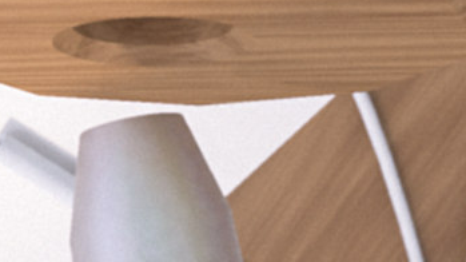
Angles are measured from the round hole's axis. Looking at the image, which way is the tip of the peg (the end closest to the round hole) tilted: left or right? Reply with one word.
left

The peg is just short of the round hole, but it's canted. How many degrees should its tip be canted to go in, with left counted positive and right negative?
-11°

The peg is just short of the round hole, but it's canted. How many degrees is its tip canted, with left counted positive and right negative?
+11°

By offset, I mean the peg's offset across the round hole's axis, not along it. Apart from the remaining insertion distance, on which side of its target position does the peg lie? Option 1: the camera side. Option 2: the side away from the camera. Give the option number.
2

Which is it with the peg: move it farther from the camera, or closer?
Move it closer to the camera, 4.0 mm.

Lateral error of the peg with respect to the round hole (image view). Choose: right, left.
Left

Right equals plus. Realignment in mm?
2.3 mm

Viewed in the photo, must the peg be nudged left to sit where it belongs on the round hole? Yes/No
No
